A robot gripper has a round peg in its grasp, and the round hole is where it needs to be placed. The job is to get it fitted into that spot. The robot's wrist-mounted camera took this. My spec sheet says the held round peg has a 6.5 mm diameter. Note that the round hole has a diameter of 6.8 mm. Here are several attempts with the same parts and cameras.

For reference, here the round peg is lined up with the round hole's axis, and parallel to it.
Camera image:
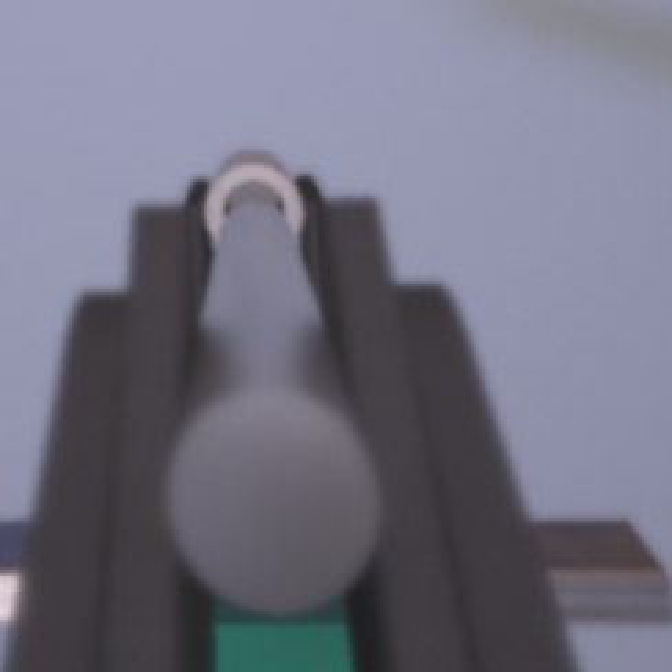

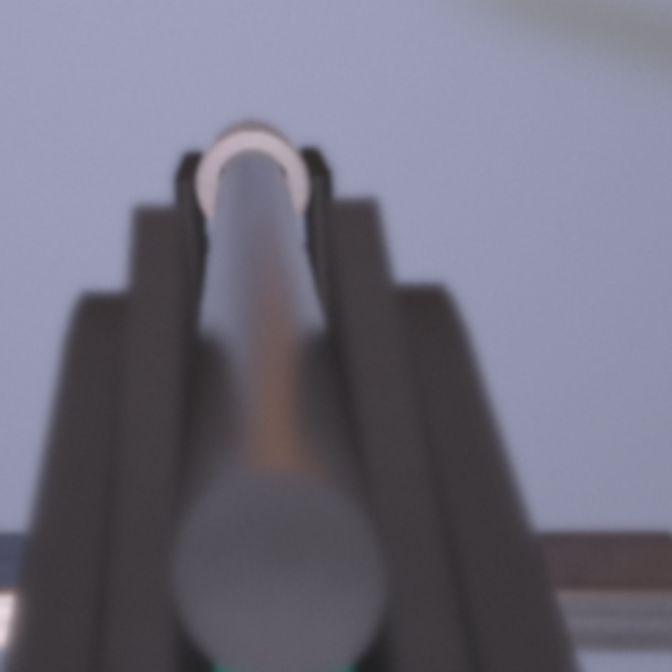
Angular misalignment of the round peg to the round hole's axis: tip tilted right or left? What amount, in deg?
left, 0.3°
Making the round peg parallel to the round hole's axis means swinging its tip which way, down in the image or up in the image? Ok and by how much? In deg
down, 5.7°
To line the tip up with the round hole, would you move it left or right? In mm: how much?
0 mm
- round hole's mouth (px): (252, 184)
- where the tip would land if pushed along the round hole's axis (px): (252, 185)
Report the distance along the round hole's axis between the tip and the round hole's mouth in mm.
Can't tell exactly from nearly end-on: about 1 to 12 mm. A look from the side would help.

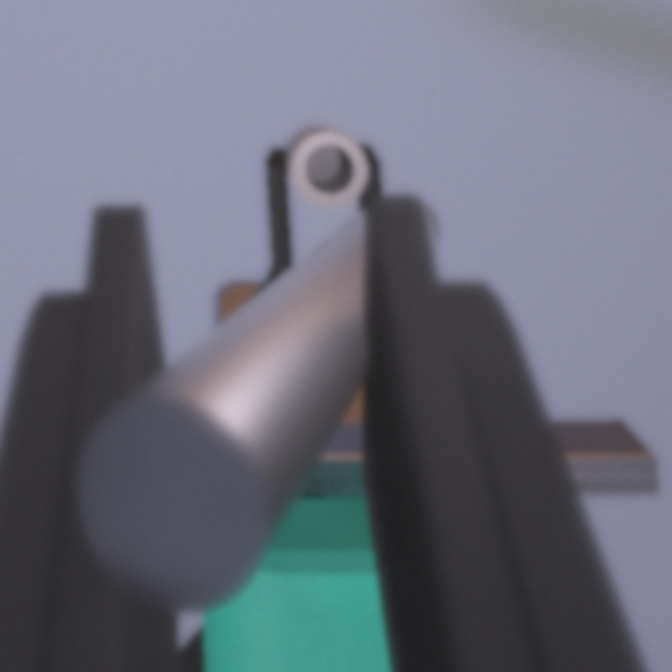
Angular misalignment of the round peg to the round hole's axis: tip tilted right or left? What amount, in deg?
right, 15.4°
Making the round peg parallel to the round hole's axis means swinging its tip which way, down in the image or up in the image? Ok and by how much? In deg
down, 1.6°
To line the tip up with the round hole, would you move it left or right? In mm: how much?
left, 2 mm
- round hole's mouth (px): (329, 169)
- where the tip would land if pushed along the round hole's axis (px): (341, 178)
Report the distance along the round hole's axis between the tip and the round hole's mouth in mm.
Can't tell exactly from nearly end-on: about 46 to 62 mm. A look from the side would help.

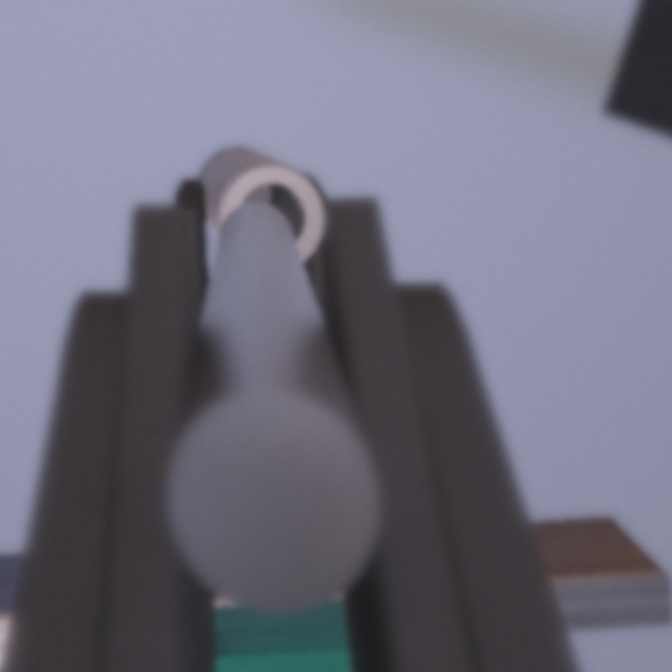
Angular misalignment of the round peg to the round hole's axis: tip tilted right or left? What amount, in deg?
right, 8.2°
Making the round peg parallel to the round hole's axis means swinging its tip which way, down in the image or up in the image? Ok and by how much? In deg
up, 1.0°
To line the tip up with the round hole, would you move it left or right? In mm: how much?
right, 4 mm
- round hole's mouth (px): (272, 216)
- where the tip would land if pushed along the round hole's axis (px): (234, 218)
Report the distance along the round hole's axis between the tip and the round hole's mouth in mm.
Can't tell exactly from nearly end-on: about 6 to 18 mm. A look from the side would help.

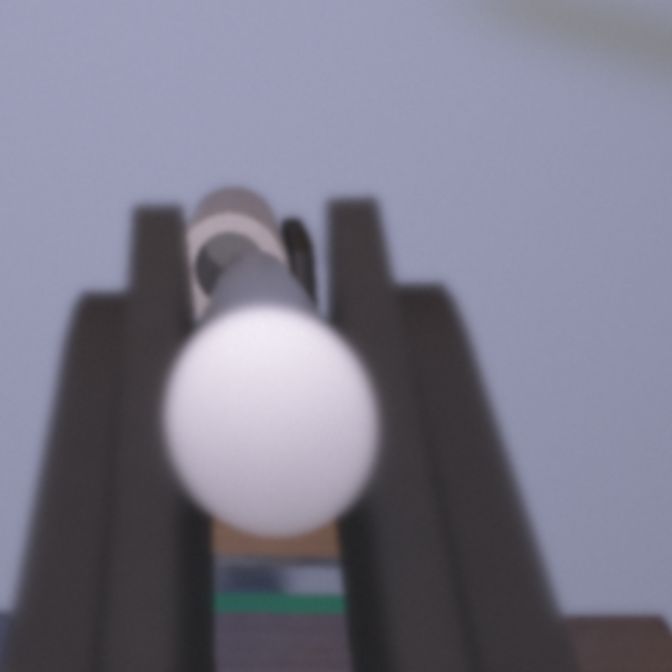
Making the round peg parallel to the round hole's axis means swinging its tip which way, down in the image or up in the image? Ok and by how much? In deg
up, 6.2°
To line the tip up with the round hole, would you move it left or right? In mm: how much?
left, 2 mm
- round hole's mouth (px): (230, 269)
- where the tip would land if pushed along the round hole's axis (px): (255, 275)
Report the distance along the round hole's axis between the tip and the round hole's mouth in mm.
Can't tell exactly from nearly end-on: about 0 to 10 mm. A look from the side would help.

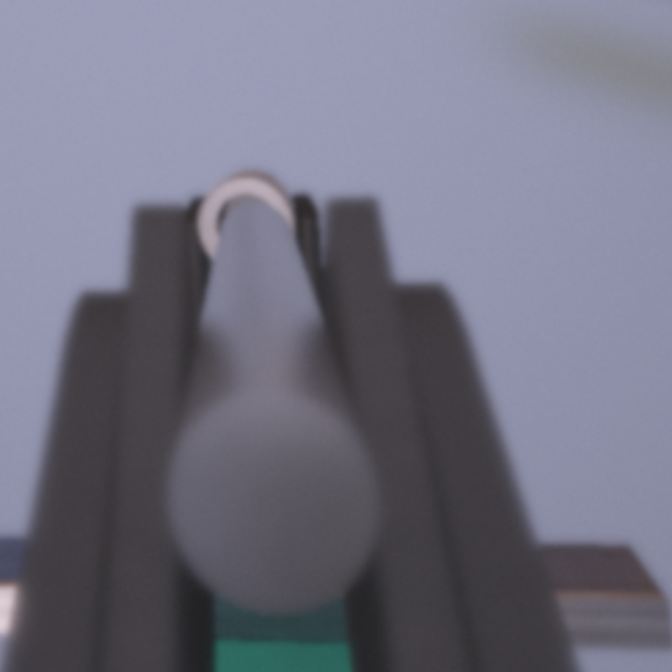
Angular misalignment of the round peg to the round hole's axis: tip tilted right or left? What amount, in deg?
left, 1.9°
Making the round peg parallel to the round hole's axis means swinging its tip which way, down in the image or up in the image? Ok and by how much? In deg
down, 2.5°
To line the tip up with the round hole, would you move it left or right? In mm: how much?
left, 2 mm
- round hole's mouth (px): (246, 224)
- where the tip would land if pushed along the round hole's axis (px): (262, 218)
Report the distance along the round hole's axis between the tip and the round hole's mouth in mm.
Can't tell exactly from nearly end-on: about 17 to 30 mm. A look from the side would help.

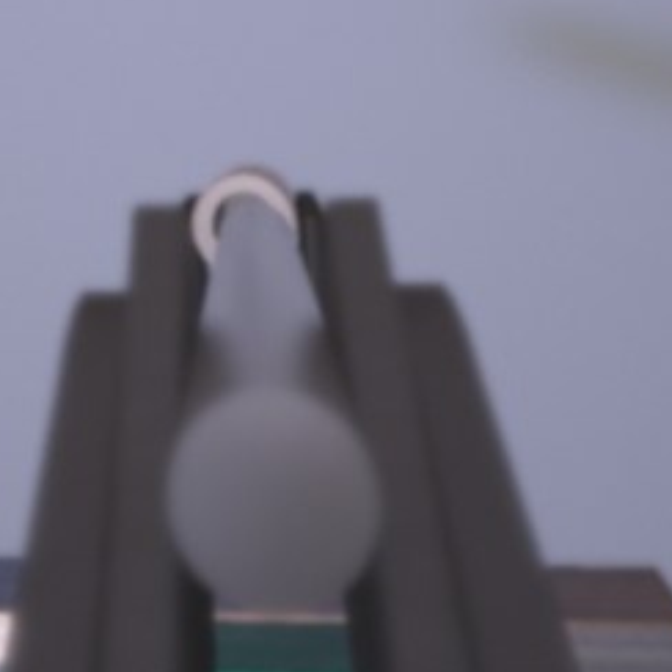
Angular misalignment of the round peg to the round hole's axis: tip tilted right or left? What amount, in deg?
left, 2.0°
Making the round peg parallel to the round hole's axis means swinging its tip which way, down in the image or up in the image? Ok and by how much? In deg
down, 2.1°
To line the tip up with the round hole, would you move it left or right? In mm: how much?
left, 2 mm
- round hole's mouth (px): (244, 224)
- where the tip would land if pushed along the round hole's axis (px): (260, 224)
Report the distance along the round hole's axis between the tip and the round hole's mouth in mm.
Can't tell exactly from nearly end-on: about 8 to 21 mm. A look from the side would help.

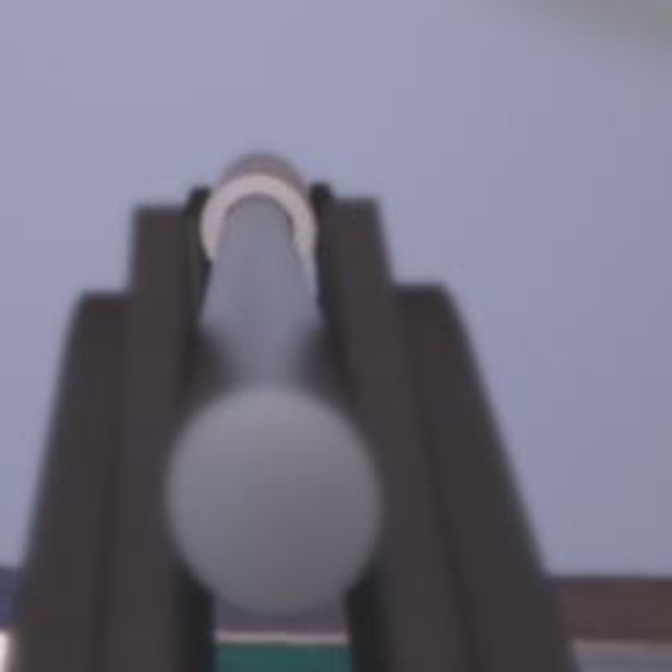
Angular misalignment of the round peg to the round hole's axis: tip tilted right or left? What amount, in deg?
left, 1.5°
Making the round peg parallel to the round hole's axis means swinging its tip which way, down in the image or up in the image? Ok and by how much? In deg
up, 0.9°
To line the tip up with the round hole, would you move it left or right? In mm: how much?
0 mm
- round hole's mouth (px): (258, 229)
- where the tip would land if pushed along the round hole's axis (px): (257, 228)
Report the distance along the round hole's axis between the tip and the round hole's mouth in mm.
Can't tell exactly from nearly end-on: about 0 to 11 mm. A look from the side would help.
